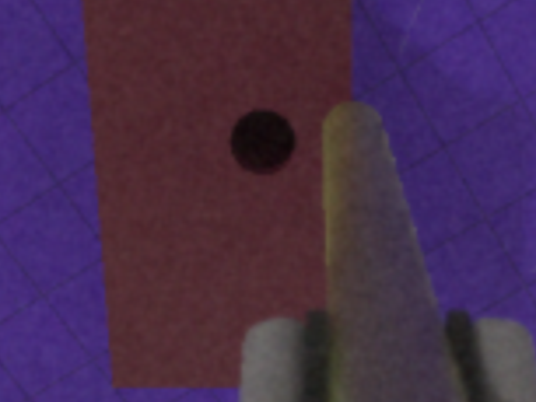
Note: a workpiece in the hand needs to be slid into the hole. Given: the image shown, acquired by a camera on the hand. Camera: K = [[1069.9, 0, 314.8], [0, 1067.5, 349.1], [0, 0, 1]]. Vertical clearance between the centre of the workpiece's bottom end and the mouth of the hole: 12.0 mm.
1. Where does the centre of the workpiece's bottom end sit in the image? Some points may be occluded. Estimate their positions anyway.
(353, 131)

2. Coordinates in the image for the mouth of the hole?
(263, 142)

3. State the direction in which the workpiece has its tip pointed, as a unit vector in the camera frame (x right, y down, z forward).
[0.00, -0.39, 0.92]

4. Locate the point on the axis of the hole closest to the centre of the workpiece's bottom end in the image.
(260, 157)

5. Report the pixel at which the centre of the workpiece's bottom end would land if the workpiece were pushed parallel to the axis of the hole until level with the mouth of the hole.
(350, 118)

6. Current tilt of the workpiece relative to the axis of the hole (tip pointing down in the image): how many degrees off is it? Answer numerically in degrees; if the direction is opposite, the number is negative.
0

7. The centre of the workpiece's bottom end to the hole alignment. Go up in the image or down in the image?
Down

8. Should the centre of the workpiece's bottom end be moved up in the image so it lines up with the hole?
No
